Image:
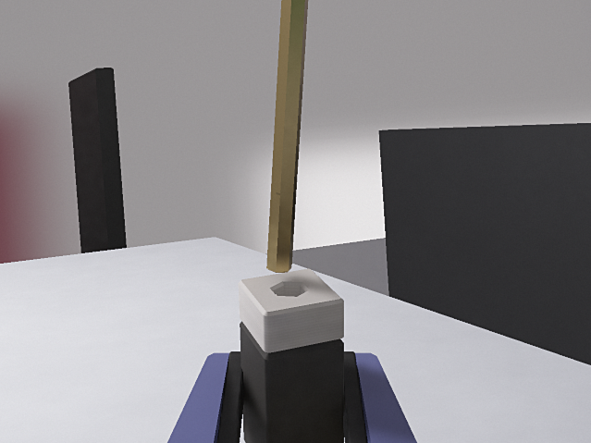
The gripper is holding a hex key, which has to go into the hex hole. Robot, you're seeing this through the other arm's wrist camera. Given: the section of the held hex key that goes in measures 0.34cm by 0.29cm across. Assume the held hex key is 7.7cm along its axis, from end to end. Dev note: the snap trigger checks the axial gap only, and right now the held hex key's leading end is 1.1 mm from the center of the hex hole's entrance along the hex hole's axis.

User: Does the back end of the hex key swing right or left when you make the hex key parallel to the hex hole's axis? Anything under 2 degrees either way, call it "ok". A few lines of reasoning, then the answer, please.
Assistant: Tip at [279, 269]
30 mm back along its center line: [292, 35]
If it were straight, that would be at [274, 36]
The difference has a component of 18.9 px right
At about 8.24 px/mm, that's 18.9 / 8.24 = 2.3 mm
Its back end leans asin(2.3 / 30) = 4° that way, so its tip points left
So: left
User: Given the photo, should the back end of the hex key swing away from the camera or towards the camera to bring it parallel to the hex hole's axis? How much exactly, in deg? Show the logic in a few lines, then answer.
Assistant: If it were straight, the hex key would be seen about 68° from end-on
It's seen about 71° from end-on
Its back end leans 71 - 68 = 3° away from the camera, so its tip points towards the camera
So: towards, 3 degrees
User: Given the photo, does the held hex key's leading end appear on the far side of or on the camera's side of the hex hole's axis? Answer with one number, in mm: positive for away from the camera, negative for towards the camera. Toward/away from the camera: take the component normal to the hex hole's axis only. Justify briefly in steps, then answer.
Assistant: Tip at [279, 269], hex hole at [289, 288]
Gap along the axis ≈ 1.1 mm
Pushed straight in, it lands at [279, 277]
Its miss has a component of 11.6 px away from the camera
Scale that way ≈ 3.17 px/mm
Offset = 11.6 / 3.17 = 3.7 mm
So: 3.7
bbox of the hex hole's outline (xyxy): [273, 282, 305, 295]
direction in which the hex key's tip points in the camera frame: [-0.06, 0.98, 0.17]
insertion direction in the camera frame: [0.02, 0.97, 0.24]
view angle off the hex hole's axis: 66 degrees
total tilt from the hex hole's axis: 6 degrees
